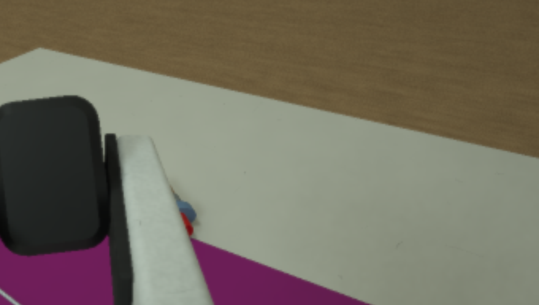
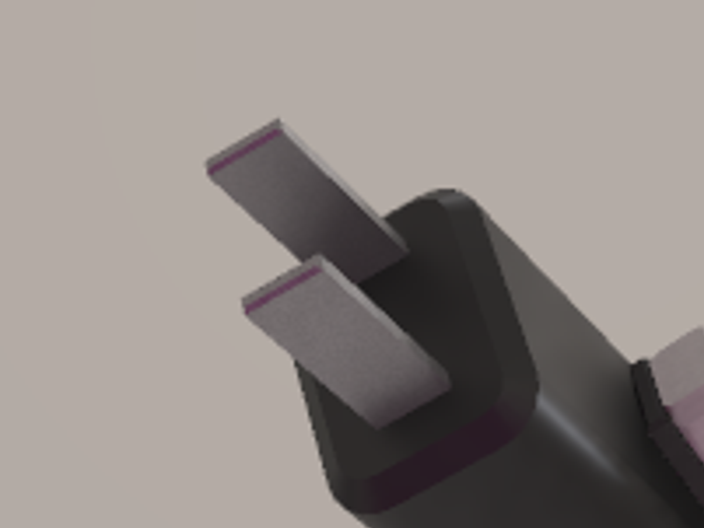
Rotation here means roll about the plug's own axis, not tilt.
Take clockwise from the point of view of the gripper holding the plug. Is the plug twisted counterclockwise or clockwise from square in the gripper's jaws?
counterclockwise

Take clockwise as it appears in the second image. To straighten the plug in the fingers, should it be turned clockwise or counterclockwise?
counterclockwise

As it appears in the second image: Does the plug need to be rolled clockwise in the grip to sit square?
no
